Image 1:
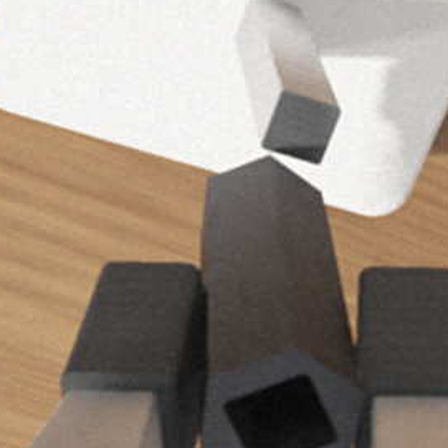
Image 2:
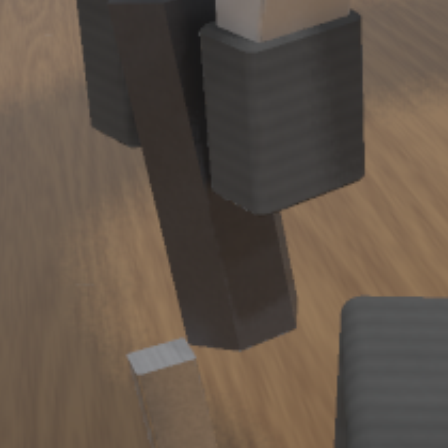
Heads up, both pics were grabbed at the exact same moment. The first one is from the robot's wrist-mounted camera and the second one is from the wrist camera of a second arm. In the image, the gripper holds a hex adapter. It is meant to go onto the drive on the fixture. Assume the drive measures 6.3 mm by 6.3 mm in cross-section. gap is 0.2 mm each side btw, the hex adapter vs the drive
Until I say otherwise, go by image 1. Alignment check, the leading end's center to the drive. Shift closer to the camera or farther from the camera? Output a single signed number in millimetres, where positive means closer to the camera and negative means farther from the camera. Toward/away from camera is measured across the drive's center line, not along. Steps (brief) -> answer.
Image 1: leading end at [260, 213], drive at [301, 128]
Image 2: leading end at [244, 324], drive at [160, 356]
Let g be the gap along the axis, d the offset away from image 1's camera, and s the offset to the right in image 1
s ≈ -5.9 mm
In image 1 it looks 6.6 mm out along the axis: 0.4 g + 0.92 d + 0.06 s = 6.6
In image 2 it looks 1.1 mm out along the axis: 0.92 g + 0.24 d + 0.3 s = 1.1
Solving: g = 1.3 mm, d = 7.0 mm
Final answer: 7.0
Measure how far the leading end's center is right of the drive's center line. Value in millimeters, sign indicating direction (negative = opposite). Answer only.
-5.9
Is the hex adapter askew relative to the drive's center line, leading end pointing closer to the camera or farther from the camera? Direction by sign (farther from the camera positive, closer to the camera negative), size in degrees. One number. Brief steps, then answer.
If it were straight, the hex adapter would be seen about 27° from end-on
It's seen about 25° from end-on
Its rear end leans 27 - 25 = 2° closer to the camera, so its leading end points farther from the camera
Final answer: 2
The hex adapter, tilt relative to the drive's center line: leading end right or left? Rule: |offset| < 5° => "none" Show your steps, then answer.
Leading end at [260, 213]
30 mm back along its center line: [277, 379]
If it were straight, that would be at [298, 385]
The difference has a component of 18.6 px left
At about 13.01 px/mm, that's 18.6 / 13.01 = 1.4 mm
Its rear end leans asin(1.4 / 30) = 3° that way, so its leading end points right
Final answer: none
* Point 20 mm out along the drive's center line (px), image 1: [331, 222]
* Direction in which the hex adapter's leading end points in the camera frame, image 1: [-0.12, -0.52, 0.84]
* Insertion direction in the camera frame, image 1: [-0.18, -0.54, 0.82]
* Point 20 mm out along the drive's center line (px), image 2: [114, 173]
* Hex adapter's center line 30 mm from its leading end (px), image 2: [183, 44]
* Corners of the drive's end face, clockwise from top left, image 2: [126, 354], [183, 337], [196, 358], [137, 375]
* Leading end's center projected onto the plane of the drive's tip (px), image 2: [246, 335]
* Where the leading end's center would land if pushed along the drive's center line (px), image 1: [259, 207]
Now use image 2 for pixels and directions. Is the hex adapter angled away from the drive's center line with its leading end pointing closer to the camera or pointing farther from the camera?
Farther
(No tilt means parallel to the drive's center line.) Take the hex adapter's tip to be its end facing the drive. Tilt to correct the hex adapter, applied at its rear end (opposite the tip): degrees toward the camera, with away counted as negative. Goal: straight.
-3°
